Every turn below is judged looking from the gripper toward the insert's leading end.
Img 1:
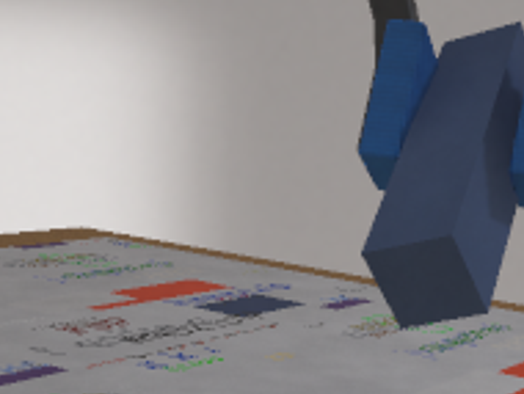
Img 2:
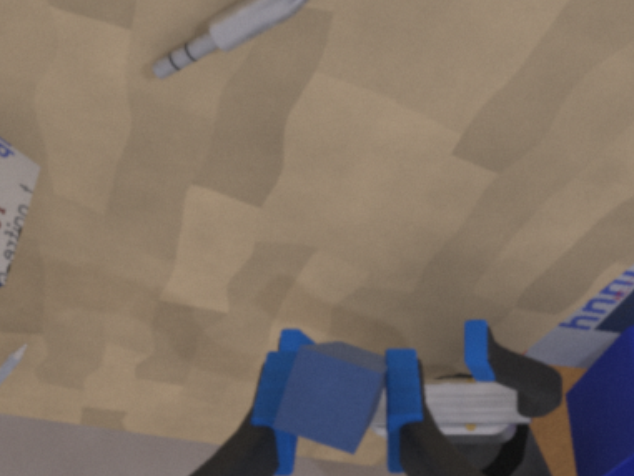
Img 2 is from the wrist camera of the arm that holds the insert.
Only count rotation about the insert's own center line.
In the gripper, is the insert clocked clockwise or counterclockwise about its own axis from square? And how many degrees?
Clockwise, 20°

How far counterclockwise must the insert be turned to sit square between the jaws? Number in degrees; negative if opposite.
20
